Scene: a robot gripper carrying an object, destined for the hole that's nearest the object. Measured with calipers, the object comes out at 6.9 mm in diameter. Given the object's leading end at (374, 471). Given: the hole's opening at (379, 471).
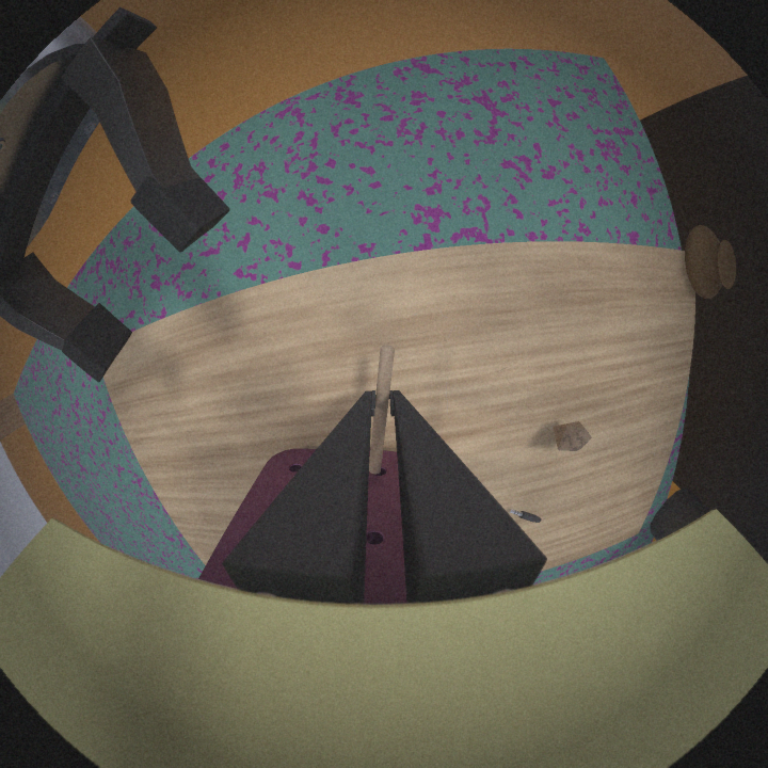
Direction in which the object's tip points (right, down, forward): [-0.10, 0.93, 0.34]
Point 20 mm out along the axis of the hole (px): (378, 442)
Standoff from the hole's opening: 1.8 mm
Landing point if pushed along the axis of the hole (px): (374, 474)

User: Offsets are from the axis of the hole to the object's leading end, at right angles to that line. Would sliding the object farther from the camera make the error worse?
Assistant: No

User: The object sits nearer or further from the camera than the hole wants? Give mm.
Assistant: Nearer, 2.9 mm.

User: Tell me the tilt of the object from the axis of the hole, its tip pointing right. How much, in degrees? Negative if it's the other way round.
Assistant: -6

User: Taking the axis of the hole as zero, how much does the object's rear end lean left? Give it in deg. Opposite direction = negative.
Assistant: -6

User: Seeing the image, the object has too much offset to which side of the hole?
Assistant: The left

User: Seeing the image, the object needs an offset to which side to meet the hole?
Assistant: The right

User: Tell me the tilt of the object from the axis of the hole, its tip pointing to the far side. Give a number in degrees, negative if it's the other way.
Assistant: 0

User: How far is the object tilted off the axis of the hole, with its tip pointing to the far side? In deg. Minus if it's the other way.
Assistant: 0
